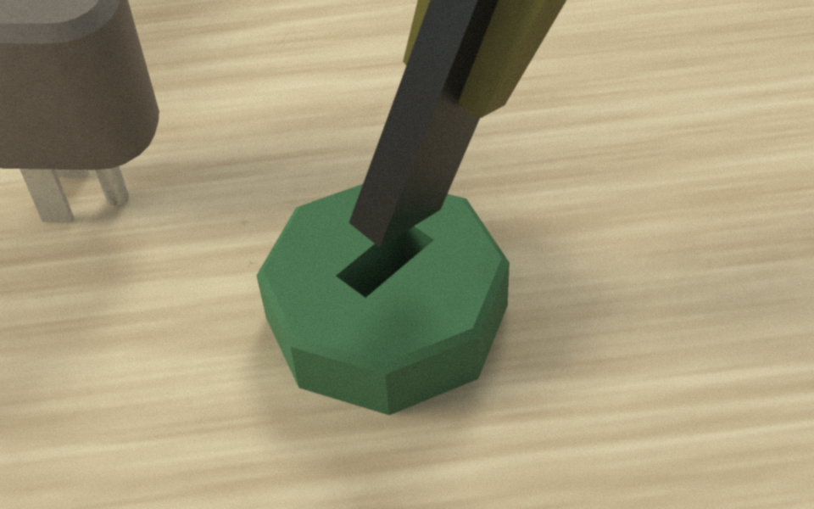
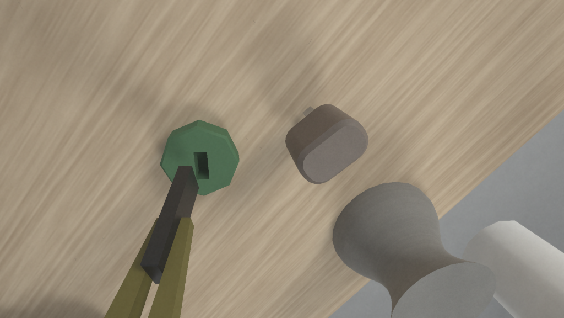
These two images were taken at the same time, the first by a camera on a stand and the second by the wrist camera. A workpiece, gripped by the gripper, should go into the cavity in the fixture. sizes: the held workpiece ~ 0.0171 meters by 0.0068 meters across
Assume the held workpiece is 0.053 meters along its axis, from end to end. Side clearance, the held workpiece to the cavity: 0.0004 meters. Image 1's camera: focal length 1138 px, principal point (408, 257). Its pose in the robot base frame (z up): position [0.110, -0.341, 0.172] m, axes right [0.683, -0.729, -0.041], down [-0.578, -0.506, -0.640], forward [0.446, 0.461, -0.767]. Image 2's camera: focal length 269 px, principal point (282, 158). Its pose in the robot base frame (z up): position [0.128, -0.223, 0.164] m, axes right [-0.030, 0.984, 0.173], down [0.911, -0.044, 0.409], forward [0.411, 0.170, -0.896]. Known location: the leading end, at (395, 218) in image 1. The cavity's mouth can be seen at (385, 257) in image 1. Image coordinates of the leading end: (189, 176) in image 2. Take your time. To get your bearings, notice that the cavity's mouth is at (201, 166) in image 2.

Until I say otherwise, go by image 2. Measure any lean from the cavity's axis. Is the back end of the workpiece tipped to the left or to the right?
left
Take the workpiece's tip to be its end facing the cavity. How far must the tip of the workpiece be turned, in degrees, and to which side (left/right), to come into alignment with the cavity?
3 degrees, left
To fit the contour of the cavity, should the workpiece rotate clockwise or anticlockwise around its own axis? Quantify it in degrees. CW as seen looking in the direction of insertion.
clockwise, 3°
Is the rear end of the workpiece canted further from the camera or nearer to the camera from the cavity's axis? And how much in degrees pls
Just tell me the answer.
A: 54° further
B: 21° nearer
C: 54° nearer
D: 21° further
D
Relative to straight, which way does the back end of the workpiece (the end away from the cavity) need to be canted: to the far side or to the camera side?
Camera side
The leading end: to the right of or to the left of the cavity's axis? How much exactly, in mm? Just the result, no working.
left, 5.0 mm
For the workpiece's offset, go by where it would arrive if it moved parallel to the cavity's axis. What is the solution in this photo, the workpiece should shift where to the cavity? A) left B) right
B
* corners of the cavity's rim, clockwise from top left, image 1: (335, 275), (404, 219), (434, 239), (365, 298)
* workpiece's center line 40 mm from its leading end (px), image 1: (475, 16)
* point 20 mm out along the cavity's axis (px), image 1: (378, 181)
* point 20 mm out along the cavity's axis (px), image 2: (198, 182)
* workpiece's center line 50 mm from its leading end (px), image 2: (158, 268)
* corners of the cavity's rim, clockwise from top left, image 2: (193, 152), (206, 151), (209, 179), (196, 179)
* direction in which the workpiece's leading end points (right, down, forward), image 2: [0.00, -0.69, 0.72]
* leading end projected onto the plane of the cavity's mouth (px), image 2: (192, 164)
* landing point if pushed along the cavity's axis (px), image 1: (399, 275)
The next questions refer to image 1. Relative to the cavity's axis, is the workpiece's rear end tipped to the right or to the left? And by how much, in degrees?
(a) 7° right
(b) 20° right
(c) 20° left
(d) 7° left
b
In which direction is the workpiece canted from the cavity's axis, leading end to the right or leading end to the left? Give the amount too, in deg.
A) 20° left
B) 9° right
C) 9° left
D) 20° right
A
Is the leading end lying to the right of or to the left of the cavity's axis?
right
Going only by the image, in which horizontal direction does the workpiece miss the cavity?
Rightward
